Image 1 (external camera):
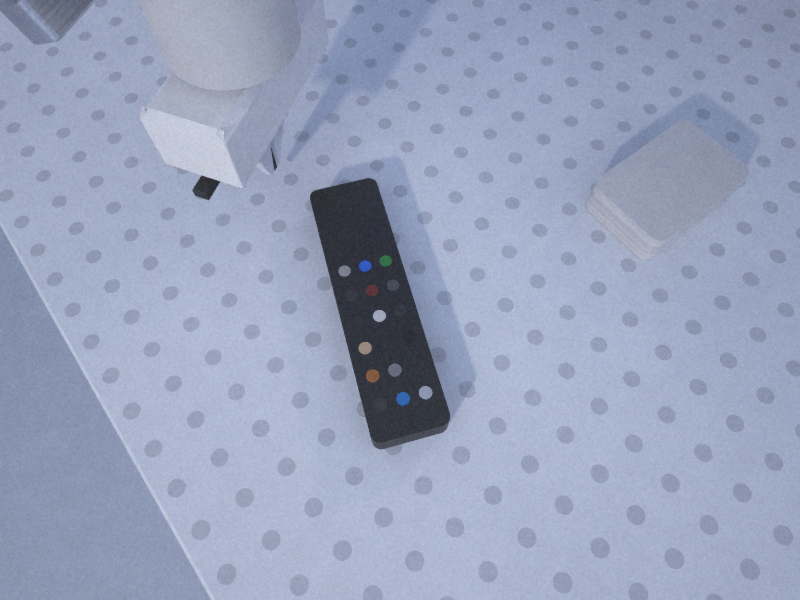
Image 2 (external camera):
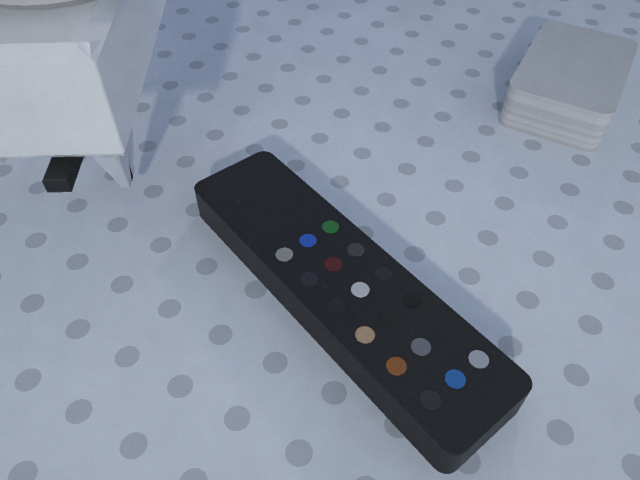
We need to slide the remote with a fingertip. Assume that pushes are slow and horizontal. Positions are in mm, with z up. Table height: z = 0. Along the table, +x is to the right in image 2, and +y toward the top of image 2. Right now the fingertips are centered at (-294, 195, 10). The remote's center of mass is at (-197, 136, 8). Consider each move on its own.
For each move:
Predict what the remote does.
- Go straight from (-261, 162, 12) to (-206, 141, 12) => It slides, and turns clockwise by about 15° (seen from above).
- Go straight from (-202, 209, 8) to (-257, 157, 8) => It slides, and turns counterclockwise by about 35° (seen from above).
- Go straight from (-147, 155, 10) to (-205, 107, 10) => It slides, and turns clockwise by about 35° (seen from above).
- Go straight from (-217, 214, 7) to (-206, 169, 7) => It slides, and turns counterclockwise by about 10° (seen from above).
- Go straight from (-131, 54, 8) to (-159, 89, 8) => It slides along with almost no turn.
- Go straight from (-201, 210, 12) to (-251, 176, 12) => It slides, and turns counterclockwise by about 25° (seen from above).
